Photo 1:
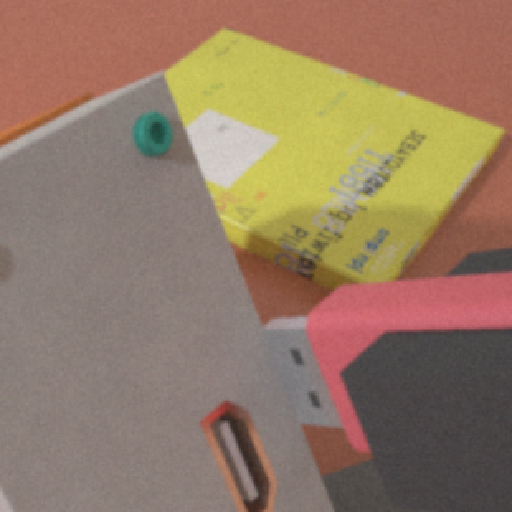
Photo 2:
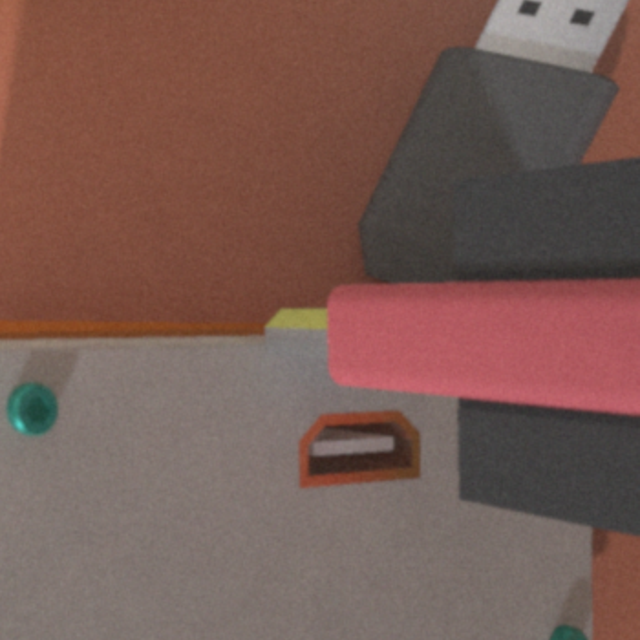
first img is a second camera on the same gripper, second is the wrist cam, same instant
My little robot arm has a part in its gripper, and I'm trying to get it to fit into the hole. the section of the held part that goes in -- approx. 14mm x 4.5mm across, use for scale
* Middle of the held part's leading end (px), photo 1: [289, 368]
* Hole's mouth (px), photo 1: [243, 462]
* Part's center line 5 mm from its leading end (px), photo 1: [321, 368]
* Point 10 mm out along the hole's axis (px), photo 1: [308, 474]
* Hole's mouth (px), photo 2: [361, 447]
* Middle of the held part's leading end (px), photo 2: [317, 330]
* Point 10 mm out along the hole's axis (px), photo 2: [460, 464]
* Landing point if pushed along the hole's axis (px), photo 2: [314, 330]
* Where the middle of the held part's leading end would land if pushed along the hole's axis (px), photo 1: [288, 368]
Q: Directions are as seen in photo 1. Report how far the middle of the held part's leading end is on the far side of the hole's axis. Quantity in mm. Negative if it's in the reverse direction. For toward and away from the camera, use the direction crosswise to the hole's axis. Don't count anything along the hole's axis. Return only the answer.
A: 6.1
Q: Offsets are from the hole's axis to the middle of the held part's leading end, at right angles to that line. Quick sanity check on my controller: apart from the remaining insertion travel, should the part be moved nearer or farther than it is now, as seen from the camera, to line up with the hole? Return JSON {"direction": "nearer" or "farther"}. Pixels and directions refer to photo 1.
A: {"direction": "nearer"}
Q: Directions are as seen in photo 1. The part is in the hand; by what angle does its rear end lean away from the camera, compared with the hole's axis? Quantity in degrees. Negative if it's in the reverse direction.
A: -1
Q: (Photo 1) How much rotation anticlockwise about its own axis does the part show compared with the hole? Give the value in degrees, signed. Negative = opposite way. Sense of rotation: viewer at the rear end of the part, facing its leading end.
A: 1
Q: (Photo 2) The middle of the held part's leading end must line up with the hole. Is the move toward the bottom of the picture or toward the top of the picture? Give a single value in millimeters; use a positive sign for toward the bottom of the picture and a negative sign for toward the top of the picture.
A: 11.6
